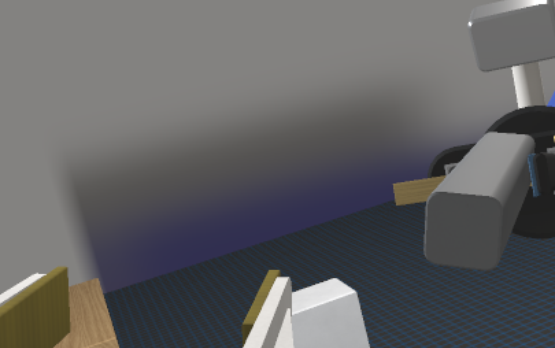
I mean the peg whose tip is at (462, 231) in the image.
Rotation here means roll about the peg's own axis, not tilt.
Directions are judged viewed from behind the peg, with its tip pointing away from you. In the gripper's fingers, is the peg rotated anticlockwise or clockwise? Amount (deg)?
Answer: anticlockwise, 14.2 degrees
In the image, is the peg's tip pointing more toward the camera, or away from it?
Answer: toward
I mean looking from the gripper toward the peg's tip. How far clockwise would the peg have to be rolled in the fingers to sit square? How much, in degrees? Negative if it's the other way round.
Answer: 14.2
